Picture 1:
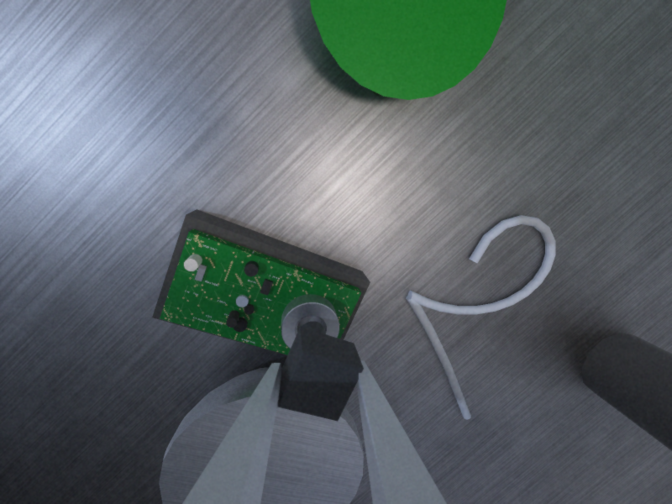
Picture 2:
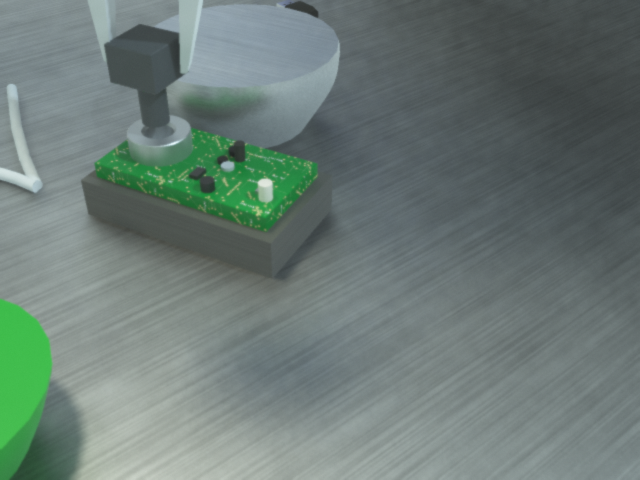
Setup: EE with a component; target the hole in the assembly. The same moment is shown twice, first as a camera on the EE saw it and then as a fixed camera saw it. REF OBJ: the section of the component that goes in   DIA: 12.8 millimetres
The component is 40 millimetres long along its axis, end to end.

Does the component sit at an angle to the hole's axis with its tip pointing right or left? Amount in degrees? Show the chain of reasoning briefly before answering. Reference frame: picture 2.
Tip at (156, 120)
30 mm back along its center line: (147, 60)
If it were straight, that would be at (147, 60)
The difference has a component of 0.0 px left
At about 2.34 px/mm, that's 0.0 / 2.34 = 0.0 mm
Its tail end leans asin(0.0 / 30) = 0° that way
Answer: 0°
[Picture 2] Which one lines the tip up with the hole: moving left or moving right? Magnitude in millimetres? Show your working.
Tip at (156, 120), hole at (158, 129)
Gap along the axis ≈ 5.5 mm
Pushed straight in, it lands at (157, 131)
Its miss has a component of 1.4 px left
Scale that way ≈ 2.19 px/mm
Offset = 1.4 / 2.19 = 0.6 mm
Answer: Right, 0.6 mm
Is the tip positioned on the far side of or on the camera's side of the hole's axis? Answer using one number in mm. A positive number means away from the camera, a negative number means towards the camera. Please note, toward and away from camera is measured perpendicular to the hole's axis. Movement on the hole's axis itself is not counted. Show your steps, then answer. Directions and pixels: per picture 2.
Picture 2: tip at (156, 120), hole at (158, 129)
Picture 1: tip at (312, 333), hole at (310, 329)
Let g be the gap along the axis, d the offset away from picture 2's camera, and s the offset to the right in picture 2
s ≈ -0.7 mm
In picture 2 it looks 4.3 mm out along the axis: 0.87 g + 0.49 d = 4.3
In picture 1 it looks 1.7 mm out along the axis: 0.49 g + 0.86 d + 0.16 s = 1.7
Solving: g = 5.5 mm, d = -1.0 mm
Answer: -1.0
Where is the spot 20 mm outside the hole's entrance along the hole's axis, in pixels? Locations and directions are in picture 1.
(314, 352)
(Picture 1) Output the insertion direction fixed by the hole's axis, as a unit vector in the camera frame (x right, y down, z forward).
[-0.15, -0.26, 0.95]
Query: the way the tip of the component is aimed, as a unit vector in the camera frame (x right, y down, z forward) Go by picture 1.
[-0.15, -0.26, 0.95]
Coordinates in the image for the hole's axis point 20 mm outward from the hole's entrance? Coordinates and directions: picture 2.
(153, 91)
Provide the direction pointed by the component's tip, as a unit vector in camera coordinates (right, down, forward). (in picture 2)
[0.00, 0.79, 0.62]
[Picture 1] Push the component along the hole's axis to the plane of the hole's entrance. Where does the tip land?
(311, 327)
